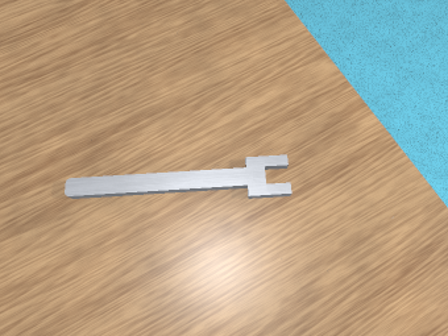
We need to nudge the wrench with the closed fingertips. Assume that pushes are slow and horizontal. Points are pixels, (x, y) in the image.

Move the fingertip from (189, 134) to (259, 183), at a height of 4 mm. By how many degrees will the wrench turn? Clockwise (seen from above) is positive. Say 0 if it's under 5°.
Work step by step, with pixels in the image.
In the image, it goes mostly right.
The center of mass is at (189, 181).
The push's line passes above the center of mass.
Pushing right, above the center of mass, turns it clockwise.
Answer: 14
